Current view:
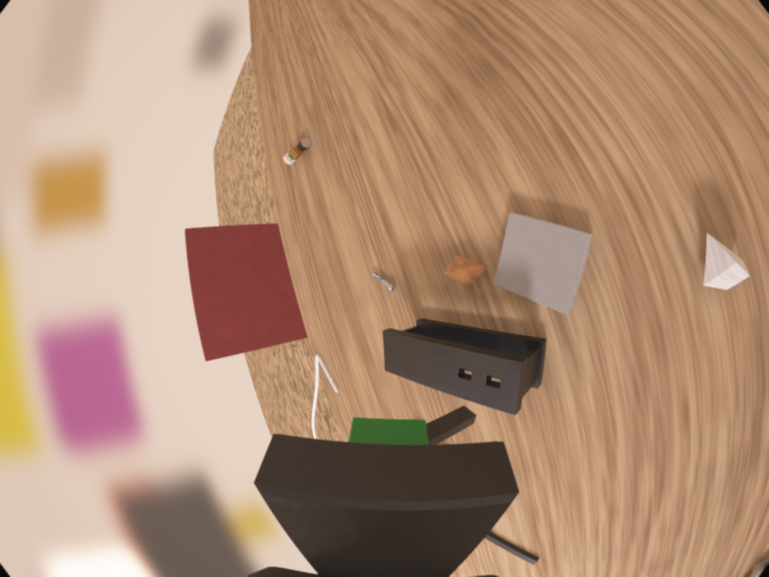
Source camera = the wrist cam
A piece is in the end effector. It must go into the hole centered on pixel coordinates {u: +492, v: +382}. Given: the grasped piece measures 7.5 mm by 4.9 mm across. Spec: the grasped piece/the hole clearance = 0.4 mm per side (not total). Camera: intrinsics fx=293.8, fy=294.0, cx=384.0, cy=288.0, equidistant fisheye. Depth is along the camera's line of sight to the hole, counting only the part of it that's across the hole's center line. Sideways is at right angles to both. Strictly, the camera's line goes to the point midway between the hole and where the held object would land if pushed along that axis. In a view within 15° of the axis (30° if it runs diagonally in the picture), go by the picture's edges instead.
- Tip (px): (468,414)
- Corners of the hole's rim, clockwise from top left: (485,375), (500,378), (499,389), (485,385)
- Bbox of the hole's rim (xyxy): [485, 375, 500, 389]
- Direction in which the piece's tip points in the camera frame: [0.85, -0.11, 0.52]
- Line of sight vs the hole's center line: 36 deg
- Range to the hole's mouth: 15.2 cm
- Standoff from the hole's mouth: 3.2 cm
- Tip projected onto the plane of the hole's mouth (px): (503,384)
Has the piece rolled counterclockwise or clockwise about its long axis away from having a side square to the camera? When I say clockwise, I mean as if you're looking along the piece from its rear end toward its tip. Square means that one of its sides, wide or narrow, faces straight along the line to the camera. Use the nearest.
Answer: Counterclockwise
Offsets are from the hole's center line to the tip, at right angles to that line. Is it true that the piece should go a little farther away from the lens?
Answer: Yes
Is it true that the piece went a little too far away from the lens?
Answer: No
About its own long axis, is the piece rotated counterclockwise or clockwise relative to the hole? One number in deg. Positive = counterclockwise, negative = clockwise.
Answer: -13
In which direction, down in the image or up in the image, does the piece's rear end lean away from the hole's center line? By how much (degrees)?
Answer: Up, 8 deg
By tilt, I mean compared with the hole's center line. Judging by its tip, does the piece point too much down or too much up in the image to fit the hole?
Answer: down
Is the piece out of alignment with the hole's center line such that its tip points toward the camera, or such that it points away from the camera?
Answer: Toward
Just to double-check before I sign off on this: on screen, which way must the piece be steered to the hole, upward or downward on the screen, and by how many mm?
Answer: Upward, 5 mm
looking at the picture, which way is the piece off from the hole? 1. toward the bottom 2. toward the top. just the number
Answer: 1
